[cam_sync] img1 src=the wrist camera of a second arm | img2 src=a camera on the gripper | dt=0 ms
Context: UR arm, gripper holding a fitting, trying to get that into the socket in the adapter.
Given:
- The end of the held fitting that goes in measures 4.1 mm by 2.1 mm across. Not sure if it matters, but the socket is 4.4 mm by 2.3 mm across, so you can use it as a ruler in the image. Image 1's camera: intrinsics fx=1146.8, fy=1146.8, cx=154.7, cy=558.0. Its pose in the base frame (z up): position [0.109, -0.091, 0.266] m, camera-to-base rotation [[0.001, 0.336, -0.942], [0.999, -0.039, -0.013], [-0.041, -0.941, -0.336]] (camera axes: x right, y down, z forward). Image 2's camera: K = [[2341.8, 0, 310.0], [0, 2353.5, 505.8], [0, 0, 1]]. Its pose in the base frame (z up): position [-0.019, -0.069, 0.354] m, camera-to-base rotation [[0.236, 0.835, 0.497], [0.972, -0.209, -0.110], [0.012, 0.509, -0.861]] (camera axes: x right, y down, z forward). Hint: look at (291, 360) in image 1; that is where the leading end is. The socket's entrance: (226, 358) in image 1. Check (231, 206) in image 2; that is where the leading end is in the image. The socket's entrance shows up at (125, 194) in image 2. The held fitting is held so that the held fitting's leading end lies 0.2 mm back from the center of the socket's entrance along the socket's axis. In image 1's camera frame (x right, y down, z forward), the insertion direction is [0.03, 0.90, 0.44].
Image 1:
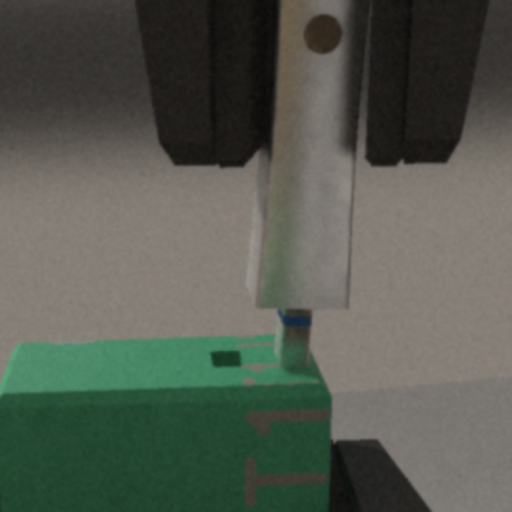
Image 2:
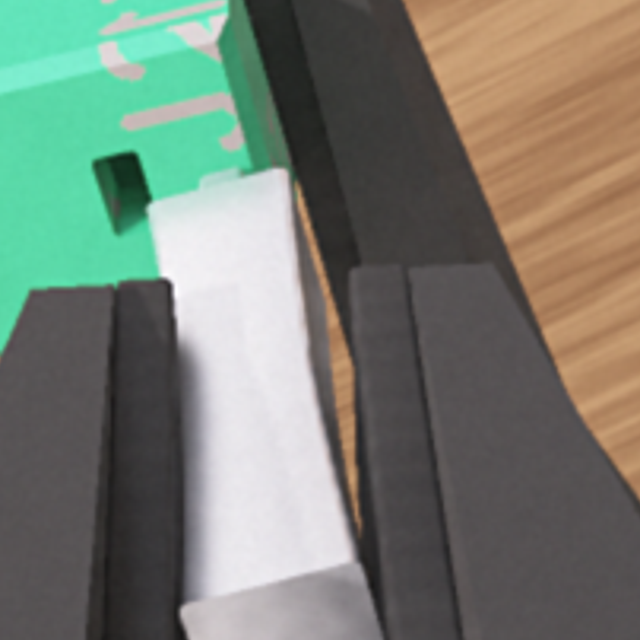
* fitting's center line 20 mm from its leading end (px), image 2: (264, 444)
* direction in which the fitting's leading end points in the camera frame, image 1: [-0.02, 0.90, 0.44]
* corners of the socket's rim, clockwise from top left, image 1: (209, 351), (239, 350), (244, 366), (212, 367)
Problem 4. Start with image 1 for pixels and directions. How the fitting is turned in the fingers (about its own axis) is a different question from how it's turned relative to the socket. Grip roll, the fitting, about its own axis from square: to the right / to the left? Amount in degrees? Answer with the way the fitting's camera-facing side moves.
12 degrees right
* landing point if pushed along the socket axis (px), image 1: (290, 363)
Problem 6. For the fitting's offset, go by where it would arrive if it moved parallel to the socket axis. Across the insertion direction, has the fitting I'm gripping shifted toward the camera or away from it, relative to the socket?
It has shifted toward the camera.
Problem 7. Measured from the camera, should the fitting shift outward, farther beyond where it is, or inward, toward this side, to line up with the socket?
Outward
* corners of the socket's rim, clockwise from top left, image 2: (88, 159), (136, 148), (162, 227), (115, 238)
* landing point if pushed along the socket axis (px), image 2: (231, 204)
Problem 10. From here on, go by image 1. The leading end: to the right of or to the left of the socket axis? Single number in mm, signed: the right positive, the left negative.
5
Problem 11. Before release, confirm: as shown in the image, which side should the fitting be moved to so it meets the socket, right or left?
Left
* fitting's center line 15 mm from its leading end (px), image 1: (306, 148)
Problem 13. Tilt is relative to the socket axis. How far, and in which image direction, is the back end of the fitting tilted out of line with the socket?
3° to the right
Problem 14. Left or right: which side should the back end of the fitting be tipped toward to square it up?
Left
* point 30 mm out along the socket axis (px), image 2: (111, 591)
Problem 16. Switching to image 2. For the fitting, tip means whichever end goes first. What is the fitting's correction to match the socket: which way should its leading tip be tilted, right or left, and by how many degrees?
Right, 3 degrees
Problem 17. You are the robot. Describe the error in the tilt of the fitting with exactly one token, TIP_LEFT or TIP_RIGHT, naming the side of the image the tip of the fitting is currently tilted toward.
TIP_LEFT
